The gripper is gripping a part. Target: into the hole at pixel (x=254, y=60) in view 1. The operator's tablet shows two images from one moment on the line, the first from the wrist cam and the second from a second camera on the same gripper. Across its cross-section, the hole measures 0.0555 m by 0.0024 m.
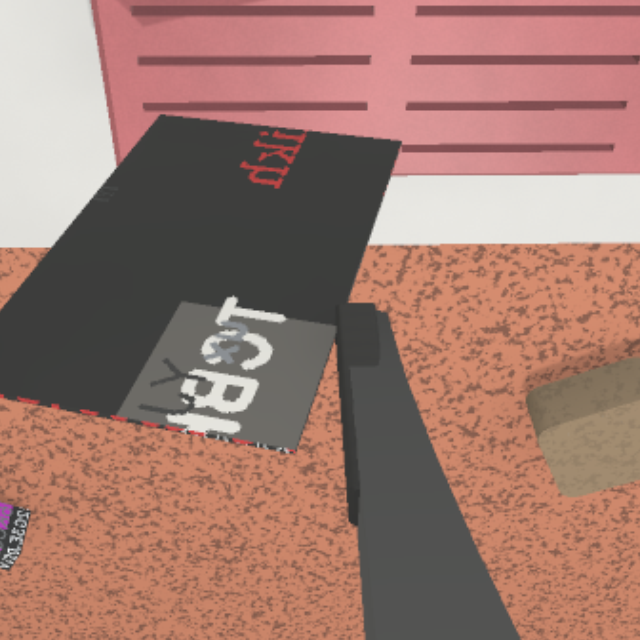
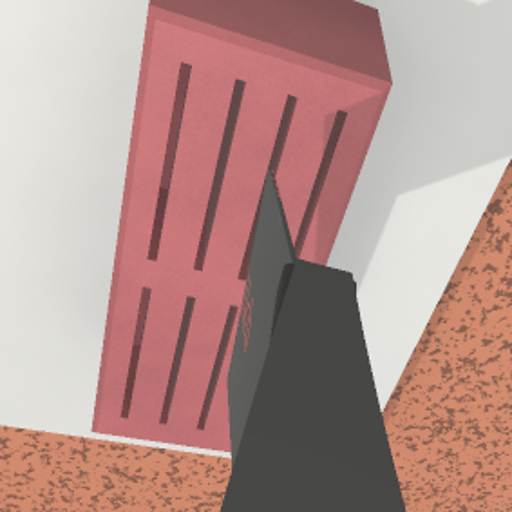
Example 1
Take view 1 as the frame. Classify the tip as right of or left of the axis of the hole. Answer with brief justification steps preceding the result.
Tip at (277, 128), hole at (254, 60)
Gap along the axis ≈ 28.0 mm
Pushed straight in, it lands at (277, 70)
Its miss has a component of 22.7 px right
Scale that way ≈ 4.19 px/mm
Offset = 22.7 / 4.19 = 5.4 mm
=> right

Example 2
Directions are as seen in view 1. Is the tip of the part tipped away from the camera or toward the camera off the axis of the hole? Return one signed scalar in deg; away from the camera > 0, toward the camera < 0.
0

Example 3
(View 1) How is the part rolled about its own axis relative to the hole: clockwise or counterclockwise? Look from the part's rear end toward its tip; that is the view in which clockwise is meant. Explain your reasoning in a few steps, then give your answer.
Across its tip, its midline runs from (166, 116) to (395, 141)
Matched to the hole, that would run from (166, 112) to (395, 145)
So it's rolled about 2° counterclockwise
=> counterclockwise

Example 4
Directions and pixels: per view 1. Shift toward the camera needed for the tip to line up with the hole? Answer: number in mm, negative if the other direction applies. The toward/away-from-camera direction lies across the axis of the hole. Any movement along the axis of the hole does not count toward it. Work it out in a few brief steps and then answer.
View 1: tip at (277, 128), hole at (254, 60)
View 2: tip at (248, 280), hole at (264, 196)
Let g be the gap along the axis, d the offset away from view 1's camera, and s the offset to the right in view 1
s ≈ 5.4 mm
In view 1 it looks 13.7 mm out along the axis: 0.42 g + 0.91 d - 0.03 s = 13.7
In view 2 it looks 19.2 mm out along the axis: 0.55 g - 0.2 d + 0.81 s = 19.2
Solving: g = 27.8 mm, d = 2.4 mm
=> 2.4

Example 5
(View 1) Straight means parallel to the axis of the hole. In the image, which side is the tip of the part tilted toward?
Right

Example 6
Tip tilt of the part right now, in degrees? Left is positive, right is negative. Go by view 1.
-16°
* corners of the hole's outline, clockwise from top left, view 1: (136, 55), (370, 55), (370, 65), (137, 65)
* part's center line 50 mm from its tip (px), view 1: (197, 266)
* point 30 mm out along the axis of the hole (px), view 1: (252, 123)
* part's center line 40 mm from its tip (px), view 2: (258, 362)
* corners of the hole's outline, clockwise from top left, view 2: (287, 94), (298, 97), (246, 280), (237, 279)
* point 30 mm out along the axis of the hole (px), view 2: (263, 270)
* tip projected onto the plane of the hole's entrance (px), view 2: (250, 211)

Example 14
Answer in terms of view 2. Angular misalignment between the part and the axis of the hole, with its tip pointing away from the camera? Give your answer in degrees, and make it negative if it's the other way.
16
